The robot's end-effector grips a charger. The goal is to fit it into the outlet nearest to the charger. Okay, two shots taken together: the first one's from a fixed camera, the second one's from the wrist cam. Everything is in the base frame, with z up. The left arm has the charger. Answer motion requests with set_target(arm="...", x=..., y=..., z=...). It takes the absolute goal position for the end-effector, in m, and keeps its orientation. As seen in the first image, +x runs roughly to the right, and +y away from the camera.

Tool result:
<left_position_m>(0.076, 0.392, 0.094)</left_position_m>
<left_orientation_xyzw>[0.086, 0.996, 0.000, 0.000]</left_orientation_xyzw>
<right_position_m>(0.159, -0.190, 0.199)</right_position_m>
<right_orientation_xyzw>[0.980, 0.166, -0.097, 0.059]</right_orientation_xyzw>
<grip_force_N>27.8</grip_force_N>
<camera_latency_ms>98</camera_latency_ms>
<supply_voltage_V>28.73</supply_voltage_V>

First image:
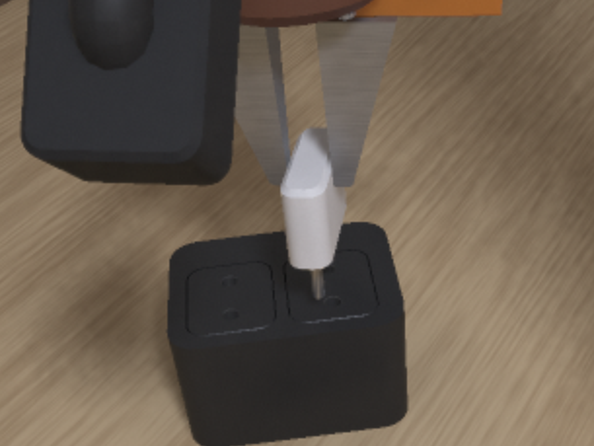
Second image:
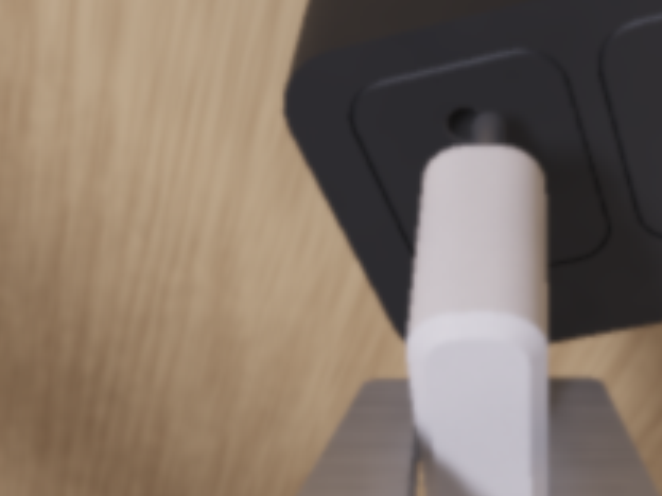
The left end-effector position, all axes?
(0.076, 0.392, 0.094)
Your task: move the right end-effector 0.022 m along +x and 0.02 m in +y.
set_target(arm="right", x=0.181, y=-0.170, z=0.199)
